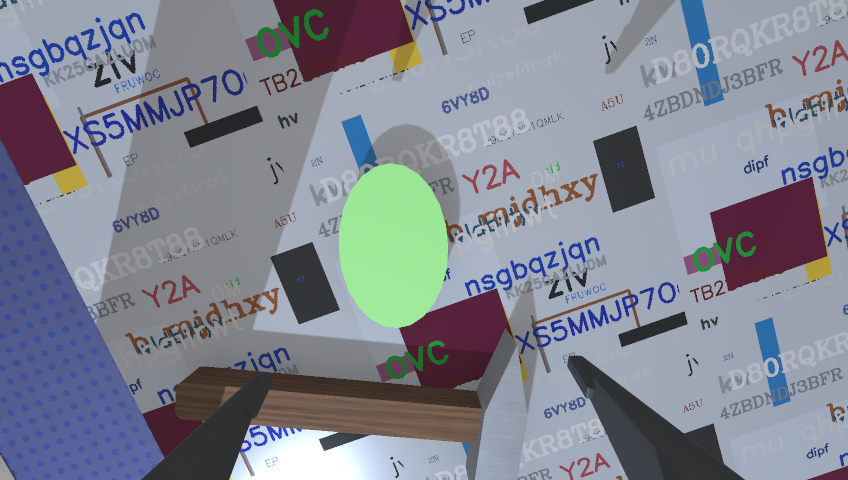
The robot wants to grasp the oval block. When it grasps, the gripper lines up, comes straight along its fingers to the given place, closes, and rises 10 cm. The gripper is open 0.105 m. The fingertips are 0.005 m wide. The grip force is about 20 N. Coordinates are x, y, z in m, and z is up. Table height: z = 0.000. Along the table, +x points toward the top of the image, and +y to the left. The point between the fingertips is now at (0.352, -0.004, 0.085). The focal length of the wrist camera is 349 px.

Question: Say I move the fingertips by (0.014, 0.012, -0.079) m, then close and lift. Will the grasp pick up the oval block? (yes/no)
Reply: yes
